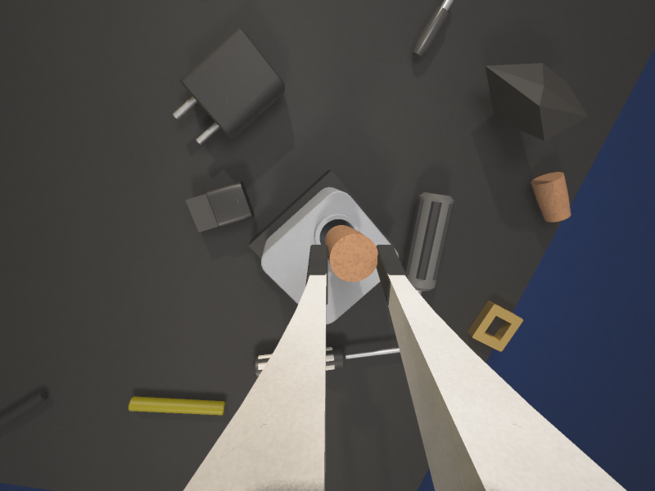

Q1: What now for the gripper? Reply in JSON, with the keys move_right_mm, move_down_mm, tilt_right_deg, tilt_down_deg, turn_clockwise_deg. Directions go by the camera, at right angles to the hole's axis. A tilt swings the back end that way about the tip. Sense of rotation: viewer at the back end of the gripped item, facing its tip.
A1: {"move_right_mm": 0.0, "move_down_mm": 0.2, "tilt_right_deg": 0, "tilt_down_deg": 0, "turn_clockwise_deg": 0}
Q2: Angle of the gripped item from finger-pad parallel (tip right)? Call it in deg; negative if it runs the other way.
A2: -7
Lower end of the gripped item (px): [340, 240]
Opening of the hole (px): [338, 237]
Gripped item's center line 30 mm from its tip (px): [352, 256]
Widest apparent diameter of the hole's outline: 37 px
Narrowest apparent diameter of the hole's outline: 35 px
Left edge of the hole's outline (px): [319, 237]
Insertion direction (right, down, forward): [-0.13, -0.24, 0.96]
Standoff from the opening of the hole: 9.4 mm
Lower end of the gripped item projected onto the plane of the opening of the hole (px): [338, 237]
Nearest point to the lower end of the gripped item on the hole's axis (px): [341, 241]
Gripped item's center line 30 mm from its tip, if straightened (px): [353, 256]
